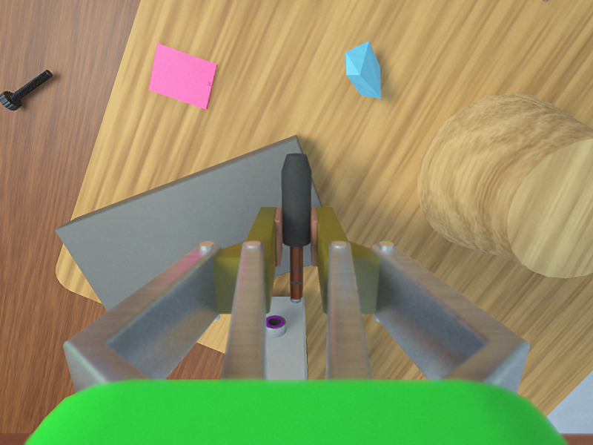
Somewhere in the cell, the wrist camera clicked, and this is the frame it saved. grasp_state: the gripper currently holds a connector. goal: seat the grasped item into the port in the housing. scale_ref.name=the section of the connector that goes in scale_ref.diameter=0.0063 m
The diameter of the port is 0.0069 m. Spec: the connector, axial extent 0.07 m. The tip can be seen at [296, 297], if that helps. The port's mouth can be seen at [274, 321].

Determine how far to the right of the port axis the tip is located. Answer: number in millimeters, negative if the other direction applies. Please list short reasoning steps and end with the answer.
Tip at [296, 297], port at [274, 321]
Gap along the axis ≈ 19.7 mm
Pushed straight in, it lands at [296, 330]
Its miss has a component of 21.9 px to the right
Scale that way ≈ 1.91 px/mm
Offset = 21.9 / 1.91 = 11.5 mm
So: 11.5

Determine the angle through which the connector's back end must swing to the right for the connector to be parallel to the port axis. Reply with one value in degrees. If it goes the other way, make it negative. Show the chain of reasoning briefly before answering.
Tip at [296, 297]
50 mm back along its center line: [296, 200]
If it were straight, that would be at [296, 200]
The difference has a component of 0.0 px to the left
At about 2.24 px/mm, that's 0.0 / 2.24 = 0.0 mm
Its back end leans asin(0.0 / 50) = 0° that way
So: 0

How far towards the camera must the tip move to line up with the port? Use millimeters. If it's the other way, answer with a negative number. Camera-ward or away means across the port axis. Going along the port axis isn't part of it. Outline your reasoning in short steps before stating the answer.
Tip at [296, 297], port at [274, 321]
Gap along the axis ≈ 19.7 mm
Pushed straight in, it lands at [296, 330]
Its miss has a component of 9.4 px nearer to the camera
Scale that way ≈ 1.18 px/mm
Offset = 9.4 / 1.18 = 8.0 mm
So: -8.0

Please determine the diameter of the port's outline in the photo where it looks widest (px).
13 px

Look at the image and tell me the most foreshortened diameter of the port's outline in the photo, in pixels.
8 px

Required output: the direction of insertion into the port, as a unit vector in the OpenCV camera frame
[0.00, 0.94, 0.34]

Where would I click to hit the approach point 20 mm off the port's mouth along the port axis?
[273, 288]

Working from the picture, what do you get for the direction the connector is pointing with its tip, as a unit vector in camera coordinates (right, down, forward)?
[0.00, 0.94, 0.34]

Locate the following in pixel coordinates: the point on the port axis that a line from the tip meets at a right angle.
[273, 289]
